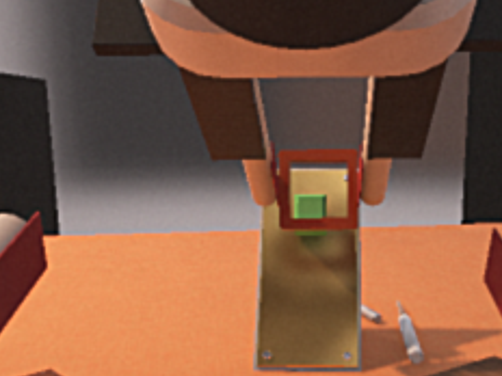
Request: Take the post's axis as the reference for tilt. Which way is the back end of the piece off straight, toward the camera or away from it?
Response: Toward the camera, by 17°.

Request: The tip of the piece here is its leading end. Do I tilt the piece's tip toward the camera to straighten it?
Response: Yes.

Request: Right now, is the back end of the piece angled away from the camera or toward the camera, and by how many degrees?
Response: Toward the camera, 17 degrees

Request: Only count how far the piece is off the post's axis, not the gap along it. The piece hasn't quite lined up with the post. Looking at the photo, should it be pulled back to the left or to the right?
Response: It should be pulled back to the left.

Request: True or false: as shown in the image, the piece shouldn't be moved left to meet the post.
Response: False

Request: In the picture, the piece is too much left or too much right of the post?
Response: Too much right

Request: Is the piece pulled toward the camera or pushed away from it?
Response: pushed

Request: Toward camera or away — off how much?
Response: 4 mm away from the camera.
